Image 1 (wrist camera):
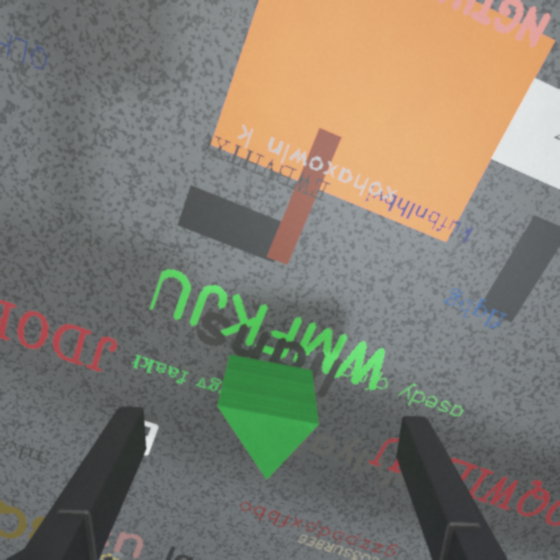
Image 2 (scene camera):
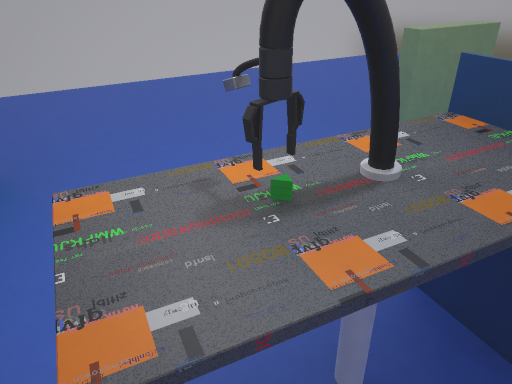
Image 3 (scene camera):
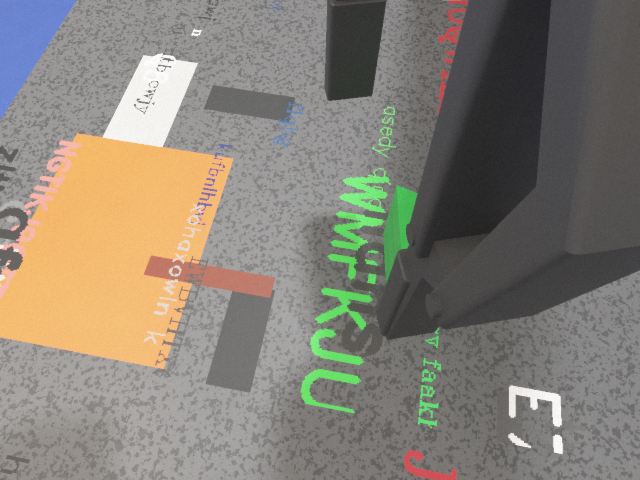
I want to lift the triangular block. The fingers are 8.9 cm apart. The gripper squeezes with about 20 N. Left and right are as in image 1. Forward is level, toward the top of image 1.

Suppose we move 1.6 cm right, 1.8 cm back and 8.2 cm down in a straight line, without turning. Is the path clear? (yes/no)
no
